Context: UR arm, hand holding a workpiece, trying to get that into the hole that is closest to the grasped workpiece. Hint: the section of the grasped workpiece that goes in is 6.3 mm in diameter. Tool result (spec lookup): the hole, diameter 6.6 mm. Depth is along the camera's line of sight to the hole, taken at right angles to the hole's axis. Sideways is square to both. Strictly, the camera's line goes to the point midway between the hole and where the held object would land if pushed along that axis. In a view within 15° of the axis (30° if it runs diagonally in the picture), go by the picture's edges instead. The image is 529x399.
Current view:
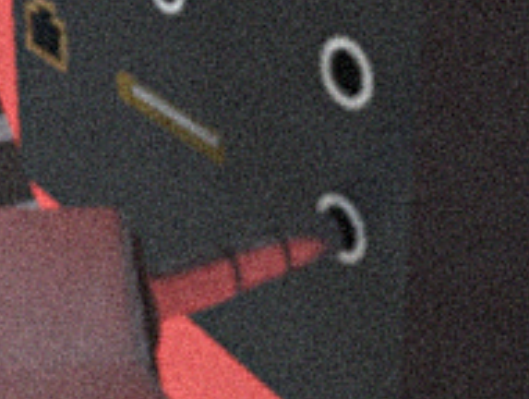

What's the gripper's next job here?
It's lined up and straight, so guide it straight in.
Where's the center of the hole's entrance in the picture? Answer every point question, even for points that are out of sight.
(340, 228)
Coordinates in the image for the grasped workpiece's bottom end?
(331, 231)
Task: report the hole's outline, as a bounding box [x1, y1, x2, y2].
[323, 203, 358, 253]
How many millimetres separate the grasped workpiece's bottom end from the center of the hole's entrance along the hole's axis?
1.5 mm
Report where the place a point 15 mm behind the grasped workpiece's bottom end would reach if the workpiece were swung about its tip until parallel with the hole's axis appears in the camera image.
(236, 266)
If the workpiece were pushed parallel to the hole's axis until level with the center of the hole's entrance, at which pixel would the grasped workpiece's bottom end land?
(340, 228)
